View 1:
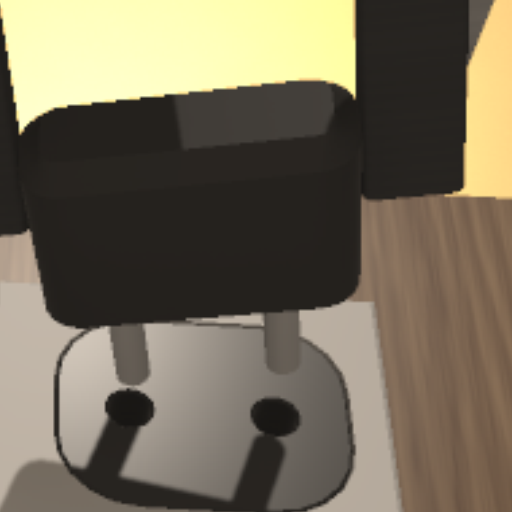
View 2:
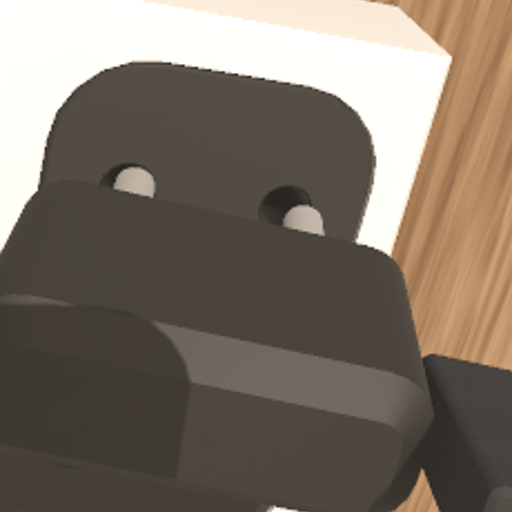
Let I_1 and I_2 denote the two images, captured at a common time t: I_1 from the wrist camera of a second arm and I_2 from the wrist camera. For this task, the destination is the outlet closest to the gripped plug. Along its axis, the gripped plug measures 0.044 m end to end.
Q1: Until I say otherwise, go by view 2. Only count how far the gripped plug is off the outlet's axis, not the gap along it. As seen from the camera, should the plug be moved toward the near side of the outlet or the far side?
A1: far

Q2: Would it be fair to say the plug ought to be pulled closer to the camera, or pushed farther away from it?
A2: pushed

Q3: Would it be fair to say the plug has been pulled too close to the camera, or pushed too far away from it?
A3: pulled

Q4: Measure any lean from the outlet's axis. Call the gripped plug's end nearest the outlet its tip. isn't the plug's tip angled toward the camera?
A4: no

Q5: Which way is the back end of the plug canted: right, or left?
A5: It's canted left.

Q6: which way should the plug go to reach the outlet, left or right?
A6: left

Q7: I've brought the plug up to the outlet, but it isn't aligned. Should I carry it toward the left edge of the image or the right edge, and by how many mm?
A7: The left edge, 1.1 mm
